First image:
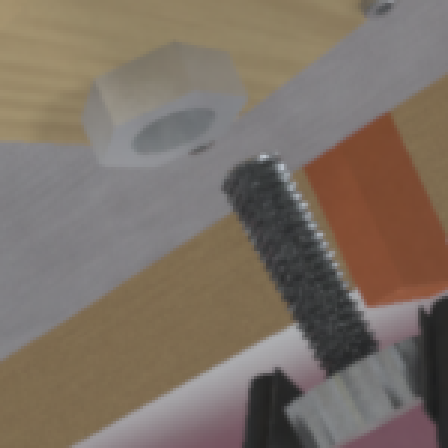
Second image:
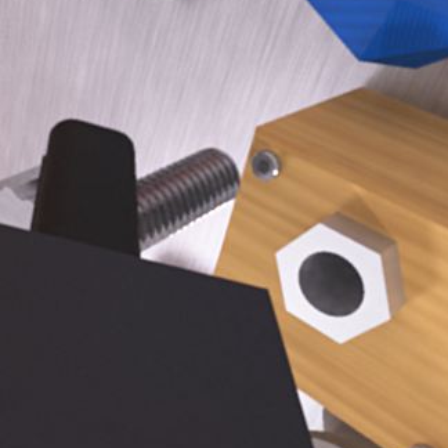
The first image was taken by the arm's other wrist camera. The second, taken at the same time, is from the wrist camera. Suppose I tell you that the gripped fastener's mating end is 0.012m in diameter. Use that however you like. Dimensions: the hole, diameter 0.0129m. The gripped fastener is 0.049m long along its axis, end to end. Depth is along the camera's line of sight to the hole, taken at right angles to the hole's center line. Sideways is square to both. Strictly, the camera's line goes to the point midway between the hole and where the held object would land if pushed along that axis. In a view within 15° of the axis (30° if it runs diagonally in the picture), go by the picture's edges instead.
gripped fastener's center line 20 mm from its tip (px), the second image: (149, 210)
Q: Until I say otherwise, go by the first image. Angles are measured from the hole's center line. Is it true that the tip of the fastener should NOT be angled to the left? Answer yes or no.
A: yes
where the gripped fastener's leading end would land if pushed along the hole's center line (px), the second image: (218, 174)
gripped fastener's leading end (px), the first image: (249, 170)
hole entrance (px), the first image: (174, 131)
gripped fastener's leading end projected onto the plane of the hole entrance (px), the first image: (248, 167)
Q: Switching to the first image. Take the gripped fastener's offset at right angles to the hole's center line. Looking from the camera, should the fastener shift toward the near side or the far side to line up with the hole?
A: Near side
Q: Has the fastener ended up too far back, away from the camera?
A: Yes
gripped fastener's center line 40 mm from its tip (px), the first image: (359, 374)
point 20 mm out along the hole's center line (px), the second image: (273, 329)
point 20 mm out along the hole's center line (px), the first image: (232, 259)
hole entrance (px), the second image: (330, 284)
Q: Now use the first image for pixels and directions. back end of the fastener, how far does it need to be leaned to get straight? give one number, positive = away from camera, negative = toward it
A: +2°
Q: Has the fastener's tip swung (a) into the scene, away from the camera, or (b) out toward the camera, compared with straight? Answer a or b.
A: a
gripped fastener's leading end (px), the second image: (217, 175)
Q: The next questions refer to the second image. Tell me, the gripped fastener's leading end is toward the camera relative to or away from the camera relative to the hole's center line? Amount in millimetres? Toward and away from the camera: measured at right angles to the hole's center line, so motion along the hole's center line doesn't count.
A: away, 8.3 mm
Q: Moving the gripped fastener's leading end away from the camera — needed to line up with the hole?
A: no
